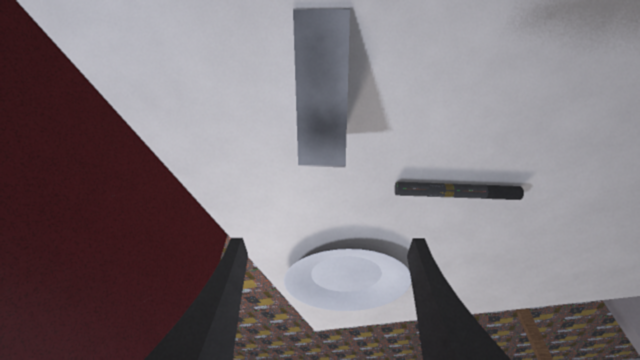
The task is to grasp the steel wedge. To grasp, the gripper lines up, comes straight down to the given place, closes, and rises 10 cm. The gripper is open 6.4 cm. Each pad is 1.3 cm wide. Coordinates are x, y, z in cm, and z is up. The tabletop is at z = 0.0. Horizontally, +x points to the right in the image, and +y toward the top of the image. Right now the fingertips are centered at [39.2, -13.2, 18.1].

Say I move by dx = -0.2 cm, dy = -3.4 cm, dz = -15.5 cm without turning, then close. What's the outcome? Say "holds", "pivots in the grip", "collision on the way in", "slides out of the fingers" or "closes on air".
holds

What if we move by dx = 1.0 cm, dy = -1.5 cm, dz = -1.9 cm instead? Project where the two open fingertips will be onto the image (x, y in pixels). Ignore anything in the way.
[280, 230] and [417, 231]

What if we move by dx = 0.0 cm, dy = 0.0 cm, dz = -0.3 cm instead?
[247, 238] and [408, 239]

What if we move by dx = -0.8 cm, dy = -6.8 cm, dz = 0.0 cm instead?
[252, 315] and [369, 316]
